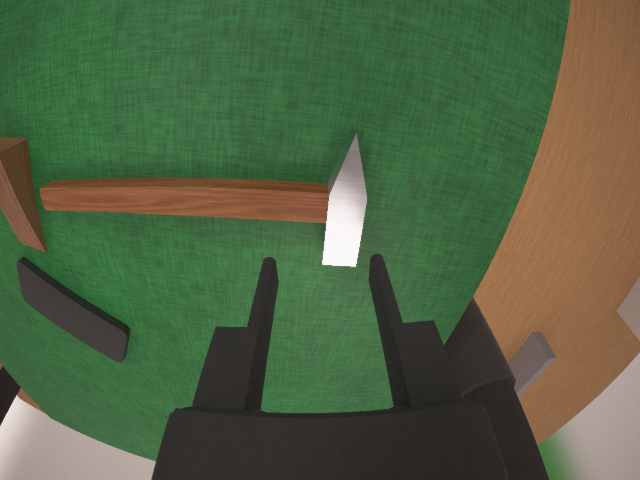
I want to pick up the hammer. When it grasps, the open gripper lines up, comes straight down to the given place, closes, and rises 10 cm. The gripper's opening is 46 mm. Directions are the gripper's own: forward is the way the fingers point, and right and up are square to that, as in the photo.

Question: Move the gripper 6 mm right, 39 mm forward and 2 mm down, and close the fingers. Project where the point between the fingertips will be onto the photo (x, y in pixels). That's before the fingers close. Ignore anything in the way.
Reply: (332, 235)

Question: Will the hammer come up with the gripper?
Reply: Yes

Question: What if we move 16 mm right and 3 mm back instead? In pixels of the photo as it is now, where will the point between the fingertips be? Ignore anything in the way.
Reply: (355, 273)

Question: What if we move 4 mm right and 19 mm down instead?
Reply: (331, 299)

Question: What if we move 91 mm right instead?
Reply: (487, 262)

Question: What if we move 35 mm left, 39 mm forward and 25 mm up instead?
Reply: (260, 195)

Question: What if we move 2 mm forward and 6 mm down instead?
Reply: (323, 277)

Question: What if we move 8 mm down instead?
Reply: (323, 283)
